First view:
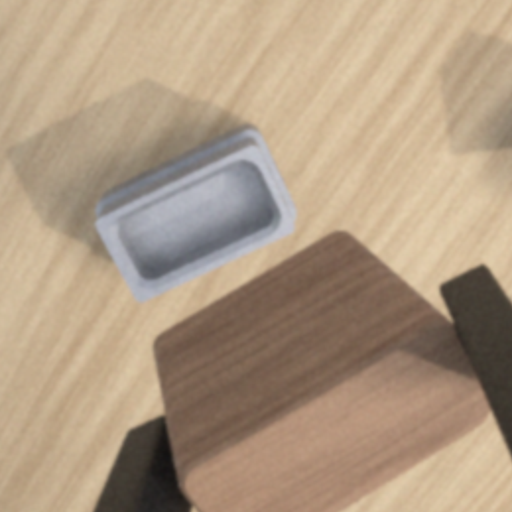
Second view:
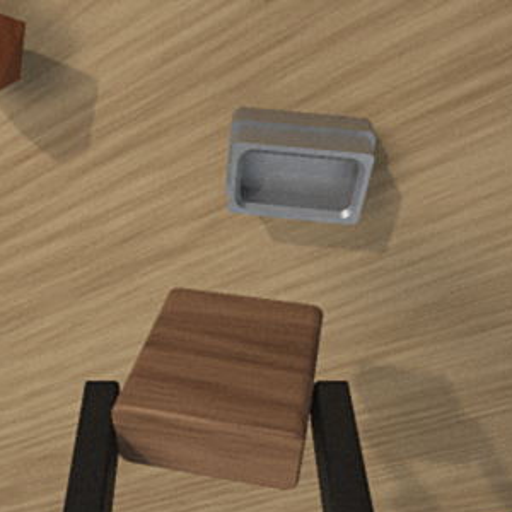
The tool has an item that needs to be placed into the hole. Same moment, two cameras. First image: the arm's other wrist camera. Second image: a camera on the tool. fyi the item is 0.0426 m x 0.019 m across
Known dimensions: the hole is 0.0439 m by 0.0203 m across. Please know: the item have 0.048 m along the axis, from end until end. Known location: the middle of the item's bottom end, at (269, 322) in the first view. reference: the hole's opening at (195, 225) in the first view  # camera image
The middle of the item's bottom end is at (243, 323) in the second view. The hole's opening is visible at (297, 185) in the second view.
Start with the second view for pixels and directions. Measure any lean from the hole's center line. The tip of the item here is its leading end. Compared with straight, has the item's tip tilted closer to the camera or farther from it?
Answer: Farther from the camera.

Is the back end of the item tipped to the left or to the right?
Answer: left

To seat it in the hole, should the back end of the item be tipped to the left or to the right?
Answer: right

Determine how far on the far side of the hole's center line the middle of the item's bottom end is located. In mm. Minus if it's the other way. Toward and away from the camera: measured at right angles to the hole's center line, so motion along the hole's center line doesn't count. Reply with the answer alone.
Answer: -3.3

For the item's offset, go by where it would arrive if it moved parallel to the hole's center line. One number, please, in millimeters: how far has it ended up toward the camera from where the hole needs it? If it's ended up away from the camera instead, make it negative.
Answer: +3.3 mm

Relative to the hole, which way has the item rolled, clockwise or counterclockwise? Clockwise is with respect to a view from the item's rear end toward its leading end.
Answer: counterclockwise

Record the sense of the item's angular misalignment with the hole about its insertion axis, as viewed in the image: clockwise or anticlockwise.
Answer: anticlockwise

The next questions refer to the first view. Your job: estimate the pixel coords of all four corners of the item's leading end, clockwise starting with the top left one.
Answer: (150, 341), (344, 227), (384, 303), (198, 413)

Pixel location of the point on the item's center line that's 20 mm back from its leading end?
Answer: (294, 365)

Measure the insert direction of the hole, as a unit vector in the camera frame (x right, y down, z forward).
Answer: [-0.12, -0.31, 0.94]

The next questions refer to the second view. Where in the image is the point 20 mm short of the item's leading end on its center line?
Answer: (229, 369)

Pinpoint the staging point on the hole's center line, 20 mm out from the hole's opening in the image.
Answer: (298, 211)

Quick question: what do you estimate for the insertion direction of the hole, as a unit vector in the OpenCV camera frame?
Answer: [0.09, -0.72, 0.69]

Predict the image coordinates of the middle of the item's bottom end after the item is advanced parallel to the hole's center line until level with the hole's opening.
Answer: (254, 177)

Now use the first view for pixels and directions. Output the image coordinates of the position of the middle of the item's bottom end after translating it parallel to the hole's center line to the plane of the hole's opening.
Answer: (249, 205)

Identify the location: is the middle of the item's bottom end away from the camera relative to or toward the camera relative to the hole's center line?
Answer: toward

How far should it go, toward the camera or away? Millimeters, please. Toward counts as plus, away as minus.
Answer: -5.4 mm
